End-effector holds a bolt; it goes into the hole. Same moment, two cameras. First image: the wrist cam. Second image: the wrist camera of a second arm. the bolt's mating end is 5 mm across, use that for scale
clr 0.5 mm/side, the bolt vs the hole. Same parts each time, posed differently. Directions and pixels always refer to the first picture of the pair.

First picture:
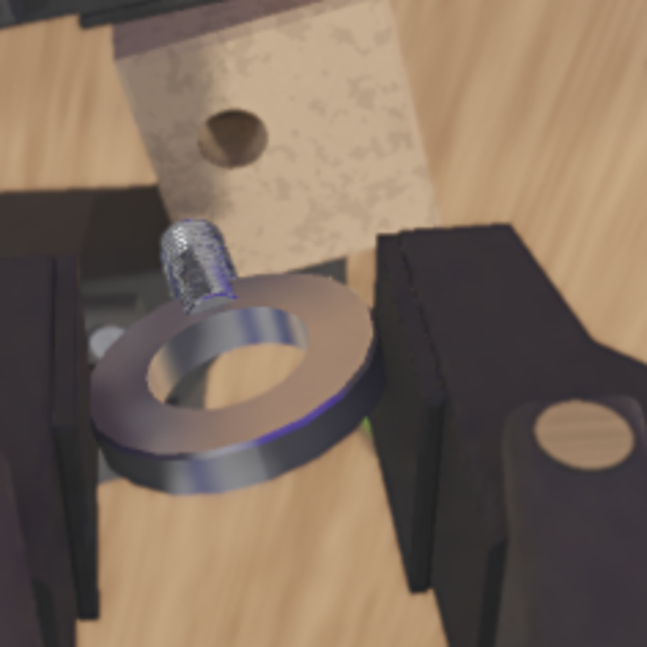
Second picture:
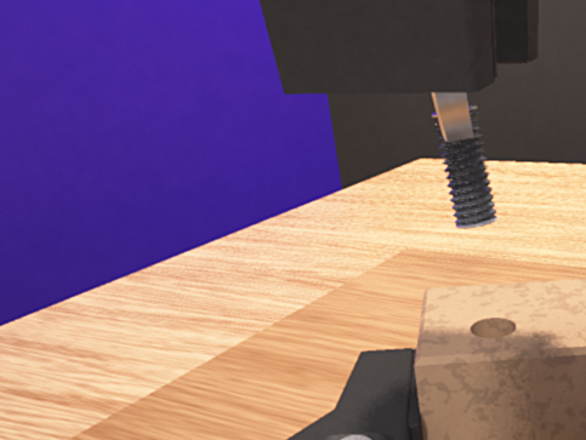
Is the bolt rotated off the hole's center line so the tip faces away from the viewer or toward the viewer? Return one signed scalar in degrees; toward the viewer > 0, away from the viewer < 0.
-8.8
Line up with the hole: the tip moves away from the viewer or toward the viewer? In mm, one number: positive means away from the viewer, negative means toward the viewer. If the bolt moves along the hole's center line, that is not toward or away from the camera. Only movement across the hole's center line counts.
+1
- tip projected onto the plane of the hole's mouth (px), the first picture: (181, 140)
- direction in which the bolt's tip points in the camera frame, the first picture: [-0.16, -0.45, 0.88]
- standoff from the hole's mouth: 15 mm

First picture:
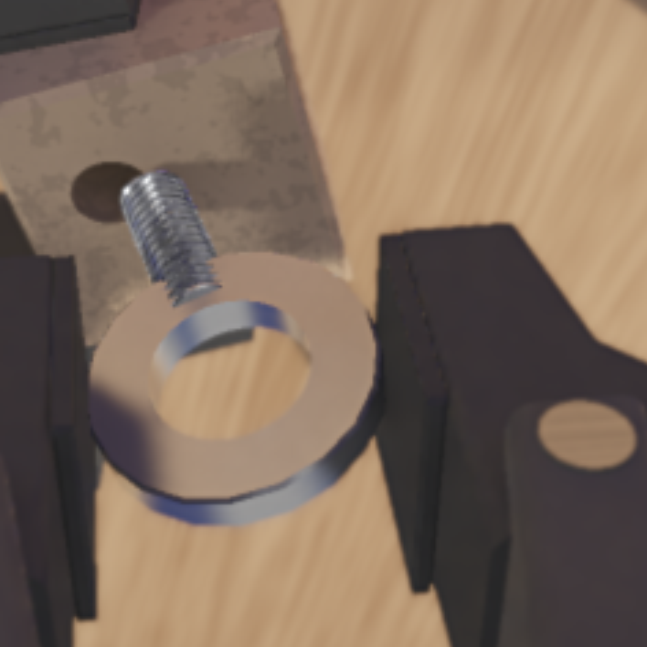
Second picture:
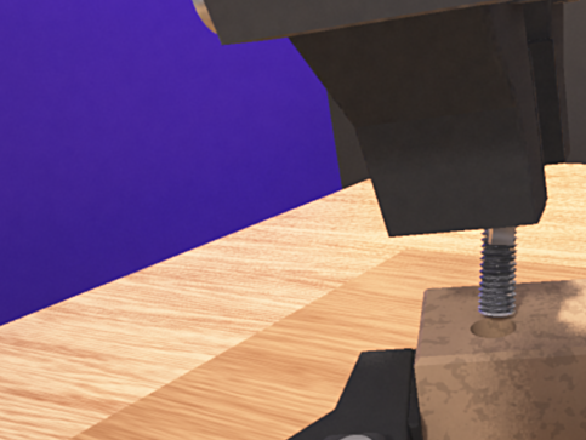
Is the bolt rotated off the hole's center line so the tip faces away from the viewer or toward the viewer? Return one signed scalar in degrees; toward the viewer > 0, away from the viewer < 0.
+2.2
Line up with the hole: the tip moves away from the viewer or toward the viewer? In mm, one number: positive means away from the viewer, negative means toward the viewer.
0
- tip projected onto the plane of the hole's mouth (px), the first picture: (152, 188)
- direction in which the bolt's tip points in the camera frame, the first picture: [-0.31, -0.67, 0.67]
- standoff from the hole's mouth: 1 mm

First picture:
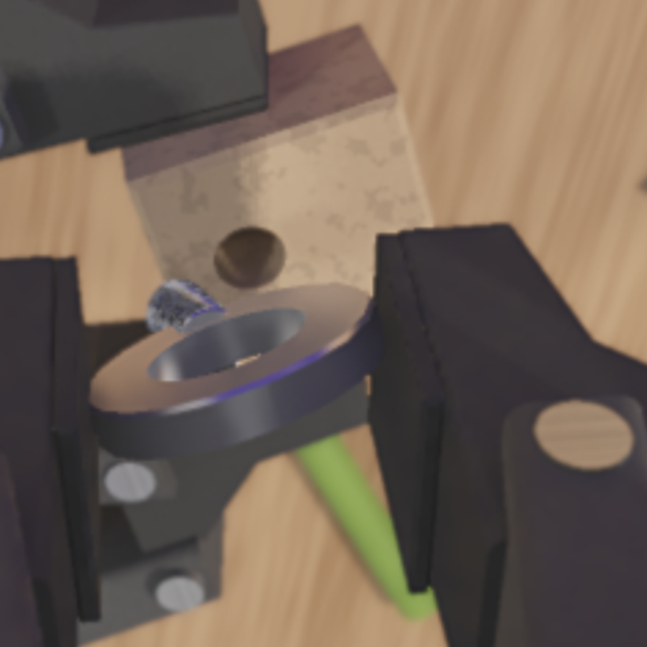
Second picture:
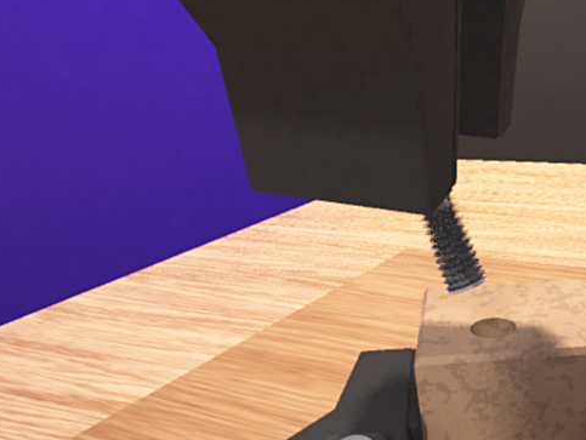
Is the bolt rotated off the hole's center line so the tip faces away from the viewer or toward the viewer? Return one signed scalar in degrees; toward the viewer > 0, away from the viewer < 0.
-19.1
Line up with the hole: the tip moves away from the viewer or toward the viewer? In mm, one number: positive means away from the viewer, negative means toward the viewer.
+2
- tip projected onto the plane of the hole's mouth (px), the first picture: (167, 255)
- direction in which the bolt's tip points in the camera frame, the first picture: [-0.22, -0.15, 0.96]
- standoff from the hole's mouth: 8 mm

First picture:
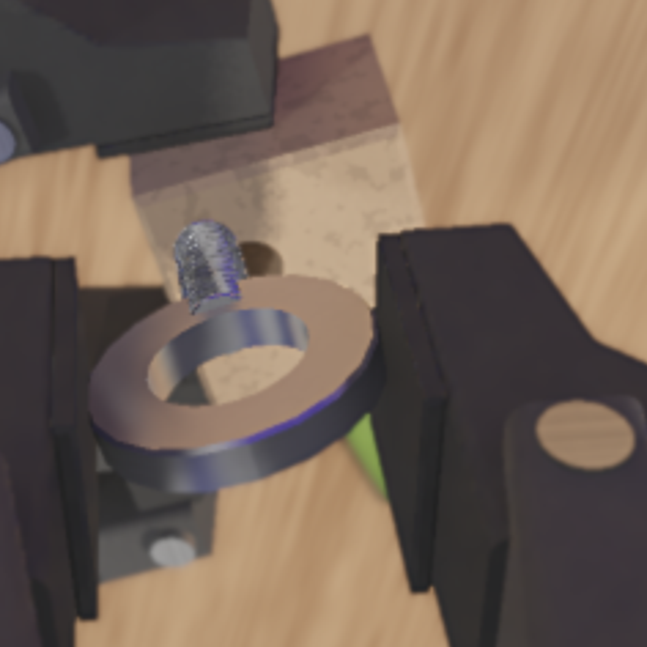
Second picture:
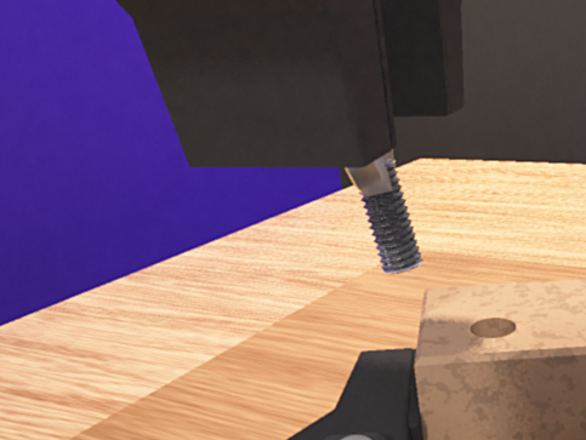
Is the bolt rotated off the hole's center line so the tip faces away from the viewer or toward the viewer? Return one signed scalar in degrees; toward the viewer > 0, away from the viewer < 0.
-10.3
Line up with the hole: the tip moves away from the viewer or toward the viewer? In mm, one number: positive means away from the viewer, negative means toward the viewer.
+10
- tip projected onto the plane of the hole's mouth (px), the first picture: (197, 178)
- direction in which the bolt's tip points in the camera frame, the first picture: [-0.11, -0.44, 0.89]
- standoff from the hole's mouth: 9 mm

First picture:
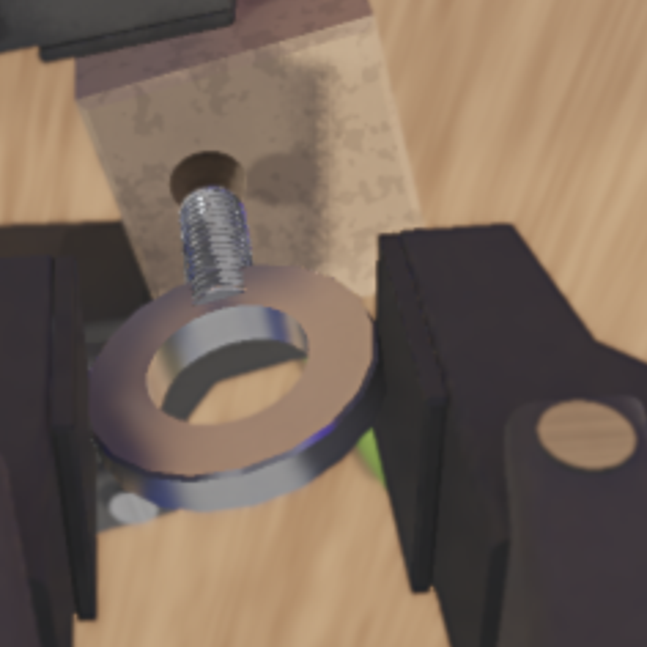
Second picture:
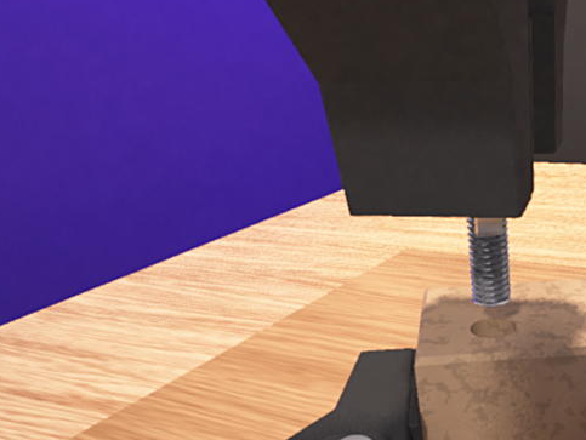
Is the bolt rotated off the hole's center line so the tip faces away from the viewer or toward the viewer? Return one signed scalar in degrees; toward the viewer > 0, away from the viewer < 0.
0.0
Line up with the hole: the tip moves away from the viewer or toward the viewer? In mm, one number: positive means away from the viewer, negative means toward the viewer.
0
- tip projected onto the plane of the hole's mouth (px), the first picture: (208, 183)
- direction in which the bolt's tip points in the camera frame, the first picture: [-0.08, -0.59, 0.80]
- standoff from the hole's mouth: 4 mm
